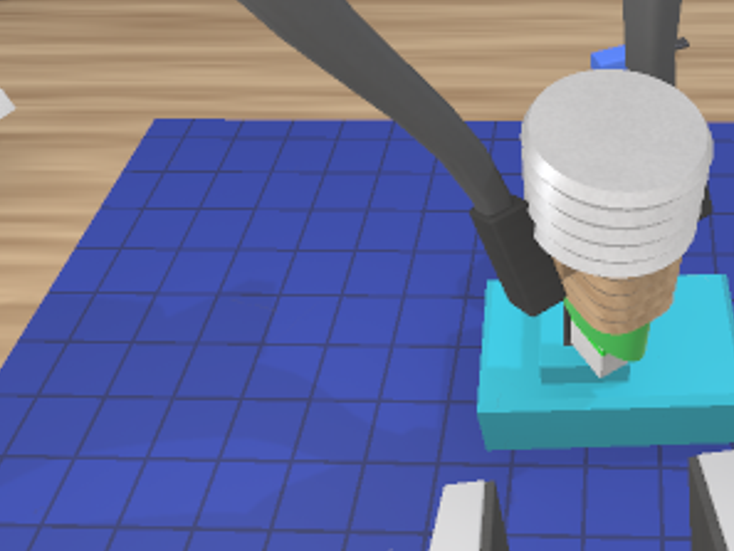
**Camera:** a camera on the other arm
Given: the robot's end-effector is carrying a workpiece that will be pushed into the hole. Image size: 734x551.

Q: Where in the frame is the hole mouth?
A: [583, 322]
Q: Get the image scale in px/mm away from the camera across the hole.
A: 3.9
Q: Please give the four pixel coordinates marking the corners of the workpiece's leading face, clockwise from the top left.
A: [571, 343], [597, 329], [626, 363], [600, 378]
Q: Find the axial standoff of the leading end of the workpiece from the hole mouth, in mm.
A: 2.2 mm
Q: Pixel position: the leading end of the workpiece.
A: [598, 353]
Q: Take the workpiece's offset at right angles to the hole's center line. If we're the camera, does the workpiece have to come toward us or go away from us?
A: away from us
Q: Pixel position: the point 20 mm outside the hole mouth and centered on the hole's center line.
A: [580, 251]
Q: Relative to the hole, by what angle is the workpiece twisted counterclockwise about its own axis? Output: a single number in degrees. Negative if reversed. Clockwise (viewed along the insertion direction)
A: 33.4
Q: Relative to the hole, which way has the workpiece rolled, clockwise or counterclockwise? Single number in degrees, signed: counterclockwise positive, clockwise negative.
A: 33.4
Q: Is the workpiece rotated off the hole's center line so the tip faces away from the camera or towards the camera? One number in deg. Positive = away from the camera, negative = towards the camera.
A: 3.8
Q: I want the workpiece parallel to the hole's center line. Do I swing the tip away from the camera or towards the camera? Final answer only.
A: Towards
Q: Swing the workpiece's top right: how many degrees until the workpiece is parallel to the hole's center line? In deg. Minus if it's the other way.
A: -2.9
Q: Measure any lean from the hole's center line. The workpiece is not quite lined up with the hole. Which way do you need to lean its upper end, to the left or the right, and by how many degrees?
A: To the left, 2.9°
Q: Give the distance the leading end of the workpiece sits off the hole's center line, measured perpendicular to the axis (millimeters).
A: 9.9 mm
